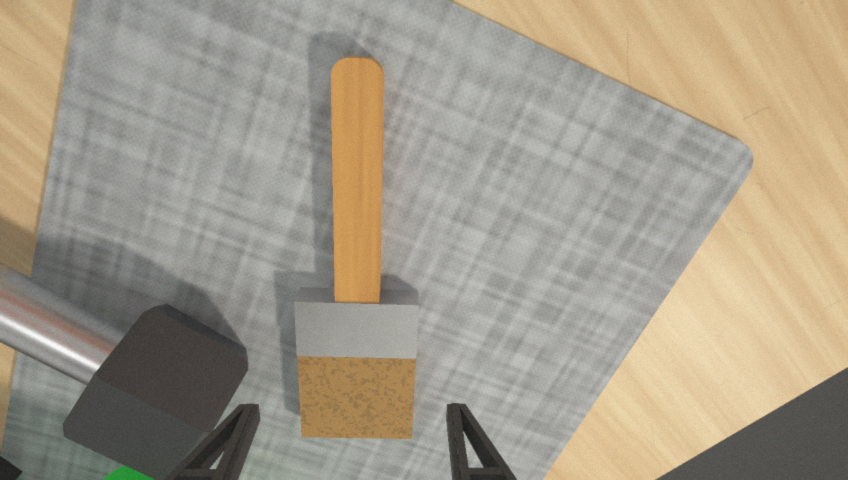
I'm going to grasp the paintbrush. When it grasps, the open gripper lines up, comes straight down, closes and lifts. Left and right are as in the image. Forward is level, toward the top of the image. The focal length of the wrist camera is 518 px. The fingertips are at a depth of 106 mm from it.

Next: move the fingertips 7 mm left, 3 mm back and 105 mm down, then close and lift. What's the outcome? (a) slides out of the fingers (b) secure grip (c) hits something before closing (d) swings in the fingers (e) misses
b

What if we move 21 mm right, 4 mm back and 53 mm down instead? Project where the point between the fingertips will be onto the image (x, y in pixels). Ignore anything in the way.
[439, 301]

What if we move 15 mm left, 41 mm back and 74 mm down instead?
[337, 364]
